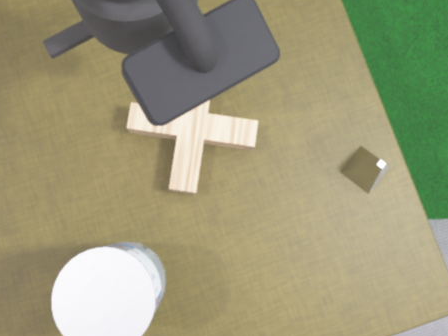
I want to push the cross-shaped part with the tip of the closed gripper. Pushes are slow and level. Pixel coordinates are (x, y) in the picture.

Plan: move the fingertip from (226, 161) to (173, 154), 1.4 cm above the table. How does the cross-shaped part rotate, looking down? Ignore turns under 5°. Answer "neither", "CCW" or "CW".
CW
